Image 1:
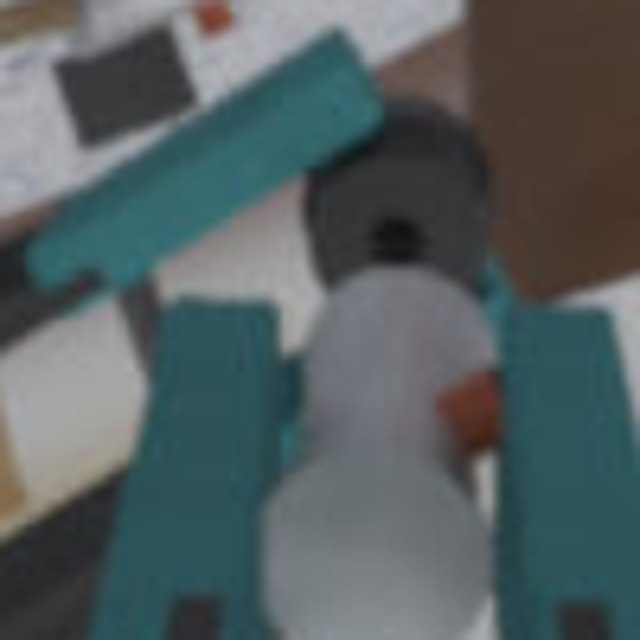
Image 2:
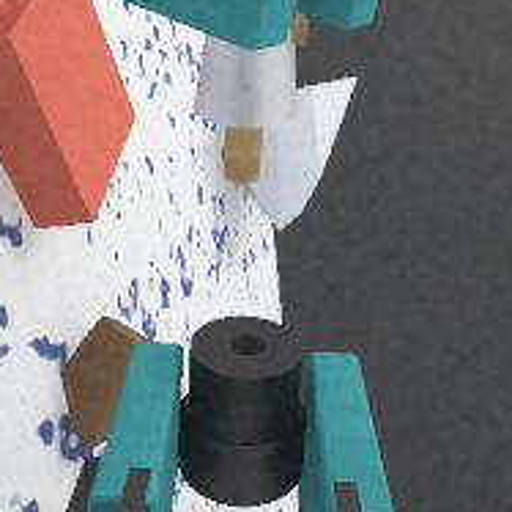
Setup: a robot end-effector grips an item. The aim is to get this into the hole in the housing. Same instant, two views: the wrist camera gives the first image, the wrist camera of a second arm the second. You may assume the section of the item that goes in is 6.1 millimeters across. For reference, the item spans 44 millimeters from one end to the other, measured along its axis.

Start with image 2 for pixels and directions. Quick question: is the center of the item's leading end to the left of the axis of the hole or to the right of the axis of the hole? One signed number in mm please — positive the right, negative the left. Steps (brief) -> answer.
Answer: Tip at [241, 176], hole at [246, 345]
Gap along the axis ≈ 29.0 mm
Pushed straight in, it lands at [233, 336]
Its miss has a component of 13.1 px to the left
Scale that way ≈ 5.91 px/mm
Offset = 13.1 / 5.91 = 2.2 mm
Final answer: -2.2

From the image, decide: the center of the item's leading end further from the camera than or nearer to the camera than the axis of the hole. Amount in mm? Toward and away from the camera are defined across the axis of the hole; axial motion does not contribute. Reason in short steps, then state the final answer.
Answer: Image 2: tip at [241, 176], hole at [246, 345]
Image 1: tip at [406, 308], hole at [397, 244]
Let g be the gap along the axis, d the offset away from image 2's camera, and s the offset to the right in image 2
s ≈ -2.2 mm
In image 2 it looks 25.9 mm out along the axis: 0.85 g + 0.53 d + 0.01 s = 25.9
In image 1 it looks 0.9 mm across the axis (right is positive): 0.84 d + 0.54 s = 0.9
Solving: g = 28.9 mm, d = 2.5 mm
Final answer: further, 2.5 mm
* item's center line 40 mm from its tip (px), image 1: [377, 530]
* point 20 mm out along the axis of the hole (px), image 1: [396, 308]
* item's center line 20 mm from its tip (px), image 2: [248, 54]
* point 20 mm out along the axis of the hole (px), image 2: [252, 235]
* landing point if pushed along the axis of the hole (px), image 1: [406, 214]

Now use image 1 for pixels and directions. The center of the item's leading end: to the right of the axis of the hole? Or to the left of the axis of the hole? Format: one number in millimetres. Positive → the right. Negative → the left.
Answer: +1.0
